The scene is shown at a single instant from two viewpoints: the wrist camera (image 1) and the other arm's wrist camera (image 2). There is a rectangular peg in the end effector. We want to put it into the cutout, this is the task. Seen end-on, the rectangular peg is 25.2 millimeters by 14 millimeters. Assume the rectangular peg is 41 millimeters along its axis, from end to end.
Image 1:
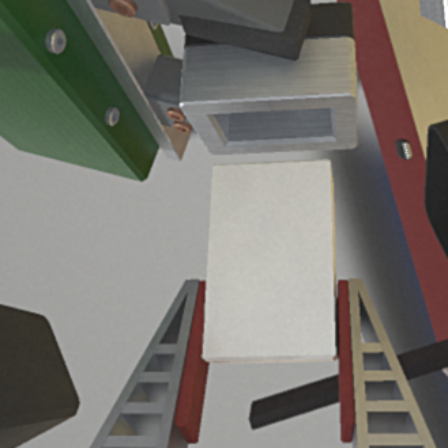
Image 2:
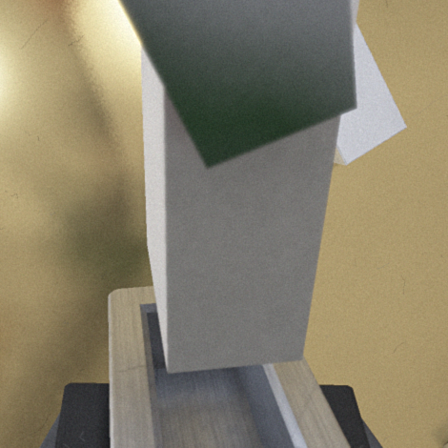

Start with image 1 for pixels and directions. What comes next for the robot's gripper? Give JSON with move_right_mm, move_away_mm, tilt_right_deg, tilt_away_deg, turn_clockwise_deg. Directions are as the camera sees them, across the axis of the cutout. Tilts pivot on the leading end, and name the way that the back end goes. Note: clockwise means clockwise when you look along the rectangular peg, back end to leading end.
{"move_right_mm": -0.2, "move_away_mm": 0.0, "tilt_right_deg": 0, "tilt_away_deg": 0, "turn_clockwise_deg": 0}
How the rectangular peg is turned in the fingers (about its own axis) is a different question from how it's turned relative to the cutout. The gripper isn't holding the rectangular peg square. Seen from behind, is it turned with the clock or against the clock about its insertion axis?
It's turned against the clock.
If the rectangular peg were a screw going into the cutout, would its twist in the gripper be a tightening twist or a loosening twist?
It would be a loosening twist of 4 degrees.
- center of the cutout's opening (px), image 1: x=275, y=128
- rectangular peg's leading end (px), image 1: x=276, y=172
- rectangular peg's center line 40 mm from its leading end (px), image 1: x=274, y=356
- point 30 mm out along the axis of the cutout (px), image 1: x=274, y=254
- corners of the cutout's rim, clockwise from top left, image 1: x=212, y=116, x=330, y=110, x=333, y=139, x=228, y=145
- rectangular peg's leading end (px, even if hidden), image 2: x=211, y=296
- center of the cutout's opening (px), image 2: x=209, y=363
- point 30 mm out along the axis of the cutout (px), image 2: x=217, y=154
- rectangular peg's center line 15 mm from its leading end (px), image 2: x=215, y=187
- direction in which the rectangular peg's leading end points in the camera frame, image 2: [0.01, 0.88, 0.47]
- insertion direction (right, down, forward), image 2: [0.01, 0.88, 0.47]
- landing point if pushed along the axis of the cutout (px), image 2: x=208, y=362
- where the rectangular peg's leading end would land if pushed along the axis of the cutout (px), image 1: x=276, y=128
